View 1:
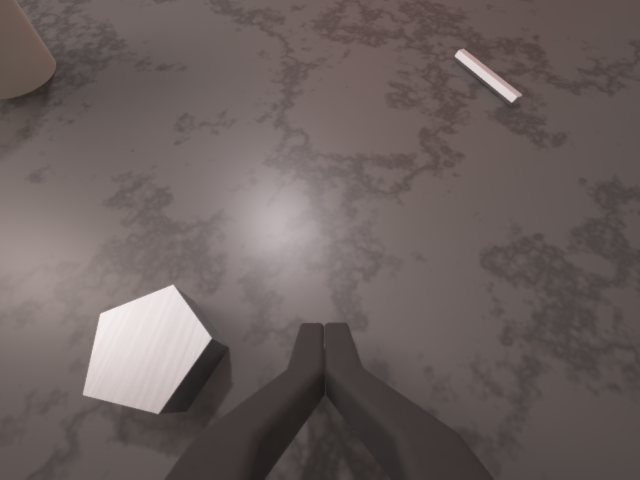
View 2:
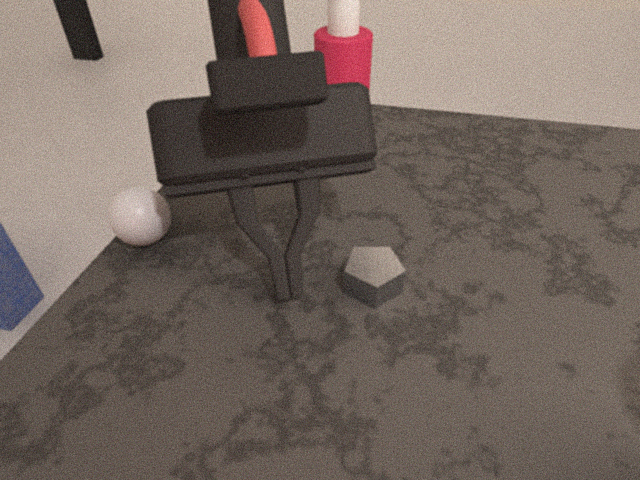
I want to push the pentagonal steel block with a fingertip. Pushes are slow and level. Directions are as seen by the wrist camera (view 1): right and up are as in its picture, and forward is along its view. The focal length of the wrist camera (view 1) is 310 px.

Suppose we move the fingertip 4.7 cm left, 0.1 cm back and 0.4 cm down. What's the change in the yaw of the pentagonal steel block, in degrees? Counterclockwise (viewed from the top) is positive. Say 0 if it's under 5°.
0
